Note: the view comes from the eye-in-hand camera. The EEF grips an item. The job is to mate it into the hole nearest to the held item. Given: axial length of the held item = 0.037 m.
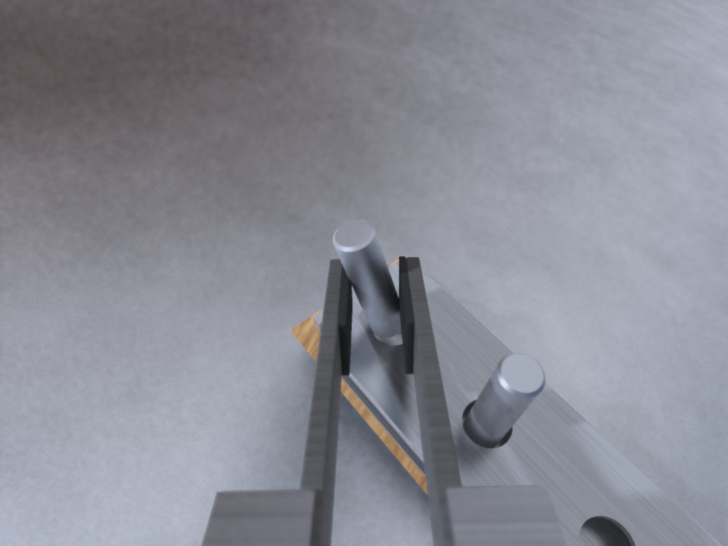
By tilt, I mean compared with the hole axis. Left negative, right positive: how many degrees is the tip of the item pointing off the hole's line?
17.7°
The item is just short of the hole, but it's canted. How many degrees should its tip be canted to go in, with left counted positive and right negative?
+17.7°
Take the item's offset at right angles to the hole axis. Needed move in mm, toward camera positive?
-1 mm
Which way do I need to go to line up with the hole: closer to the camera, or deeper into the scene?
Deeper into the scene.
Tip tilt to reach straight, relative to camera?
1.7° away from the camera.
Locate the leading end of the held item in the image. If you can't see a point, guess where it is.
(388, 324)
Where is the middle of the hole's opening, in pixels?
(392, 325)
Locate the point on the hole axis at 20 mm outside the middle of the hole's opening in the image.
(399, 285)
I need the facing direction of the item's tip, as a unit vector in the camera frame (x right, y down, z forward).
[0.25, 0.63, 0.74]
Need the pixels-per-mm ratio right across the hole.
3.5
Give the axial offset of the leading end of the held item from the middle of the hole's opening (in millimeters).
1
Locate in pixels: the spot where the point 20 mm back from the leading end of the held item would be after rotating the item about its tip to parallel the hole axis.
(395, 283)
